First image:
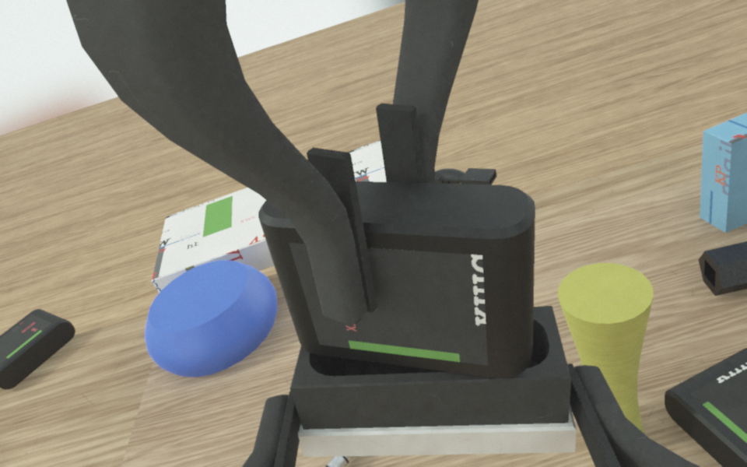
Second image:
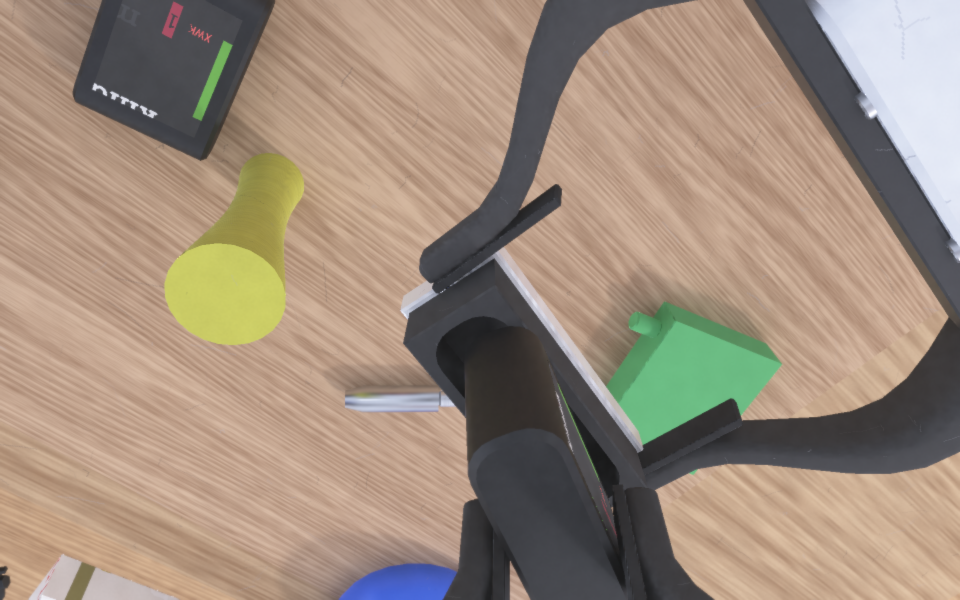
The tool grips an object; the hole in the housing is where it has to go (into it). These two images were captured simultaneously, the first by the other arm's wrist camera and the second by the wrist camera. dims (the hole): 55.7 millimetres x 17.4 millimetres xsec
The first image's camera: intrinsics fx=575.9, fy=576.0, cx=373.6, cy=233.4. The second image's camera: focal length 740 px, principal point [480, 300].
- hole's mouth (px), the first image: [425, 344]
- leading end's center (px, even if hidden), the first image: [411, 341]
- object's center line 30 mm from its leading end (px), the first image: [394, 240]
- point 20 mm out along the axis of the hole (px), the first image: [416, 277]
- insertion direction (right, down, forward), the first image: [0.14, 0.82, 0.55]
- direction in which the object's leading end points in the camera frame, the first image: [0.15, 0.80, 0.59]
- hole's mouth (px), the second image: [531, 420]
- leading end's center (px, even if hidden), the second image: [539, 433]
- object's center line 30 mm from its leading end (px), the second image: [557, 527]
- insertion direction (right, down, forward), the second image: [0.00, -0.42, 0.91]
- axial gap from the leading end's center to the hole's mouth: 0.9 mm
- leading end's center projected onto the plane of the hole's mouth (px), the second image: [539, 431]
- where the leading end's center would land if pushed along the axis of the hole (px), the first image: [411, 344]
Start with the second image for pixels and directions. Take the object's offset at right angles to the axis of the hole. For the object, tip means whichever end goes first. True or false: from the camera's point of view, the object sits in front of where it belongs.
False
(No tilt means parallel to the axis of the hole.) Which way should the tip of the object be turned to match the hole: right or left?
Right
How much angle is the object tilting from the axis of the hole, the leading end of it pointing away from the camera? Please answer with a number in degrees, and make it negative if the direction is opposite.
1
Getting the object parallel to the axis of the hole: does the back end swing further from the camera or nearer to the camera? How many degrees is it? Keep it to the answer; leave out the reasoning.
further, 1°
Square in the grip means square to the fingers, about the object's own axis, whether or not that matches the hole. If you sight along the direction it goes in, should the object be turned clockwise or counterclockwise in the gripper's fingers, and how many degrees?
Clockwise, 16 degrees
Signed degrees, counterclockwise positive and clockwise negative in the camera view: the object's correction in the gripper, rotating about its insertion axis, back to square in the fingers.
-16°
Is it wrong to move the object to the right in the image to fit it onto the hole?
Yes
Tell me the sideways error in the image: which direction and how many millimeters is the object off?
Right, 1.4 mm
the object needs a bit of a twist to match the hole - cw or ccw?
ccw
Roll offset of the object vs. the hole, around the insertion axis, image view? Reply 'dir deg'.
cw 12
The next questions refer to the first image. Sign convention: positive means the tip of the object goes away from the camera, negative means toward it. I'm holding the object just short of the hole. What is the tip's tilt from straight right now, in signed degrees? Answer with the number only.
3
